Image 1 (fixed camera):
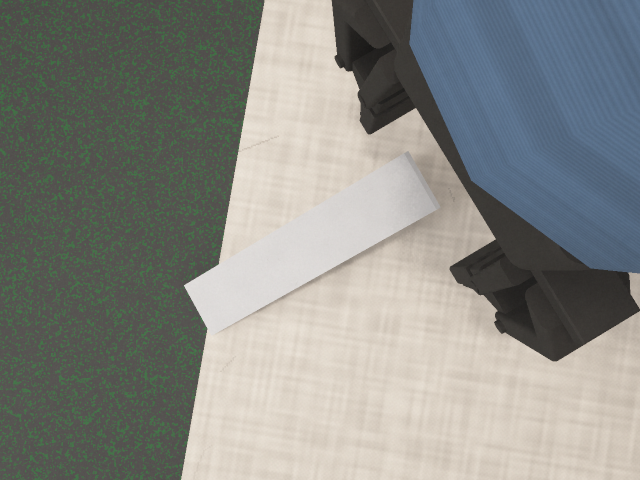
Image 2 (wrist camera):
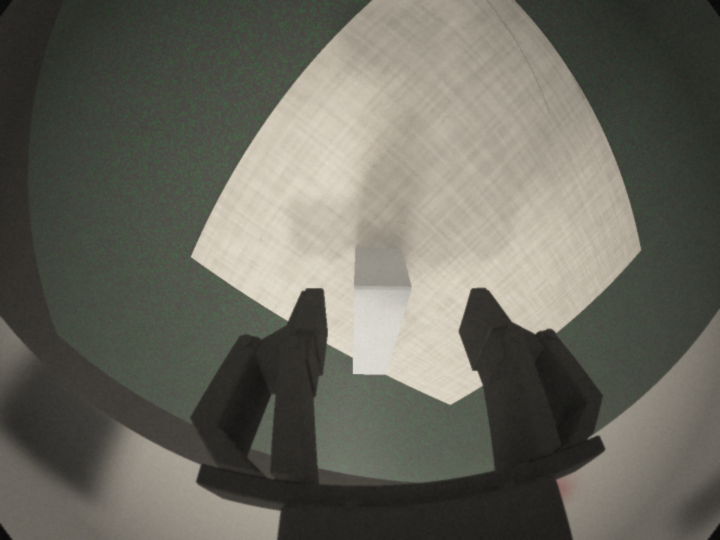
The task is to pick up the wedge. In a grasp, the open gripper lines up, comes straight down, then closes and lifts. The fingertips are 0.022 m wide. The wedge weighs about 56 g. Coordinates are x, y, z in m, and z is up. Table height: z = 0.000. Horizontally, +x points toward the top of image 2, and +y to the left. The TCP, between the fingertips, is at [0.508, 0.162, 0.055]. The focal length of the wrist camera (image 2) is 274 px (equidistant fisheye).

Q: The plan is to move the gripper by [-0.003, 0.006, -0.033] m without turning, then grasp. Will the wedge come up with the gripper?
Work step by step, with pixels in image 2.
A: Open fingertips: [321, 274] and [433, 274]
Their height above the table: 0.022 m
Way in: clear.
The fingers overlap it by 0.016 m from their tips.
Width at the pads: 0.026 m
Once gripped, the pads press on it head-on.
Weight: about 56 g
Center of mass: [375, 316], 0.036 m horizontally from the middle of where it's gripped
The pads can hold that.
Answer: Yes

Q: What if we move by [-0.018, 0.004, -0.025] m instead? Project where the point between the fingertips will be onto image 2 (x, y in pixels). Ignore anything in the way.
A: [381, 308]

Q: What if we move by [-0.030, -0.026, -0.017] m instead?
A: [437, 332]
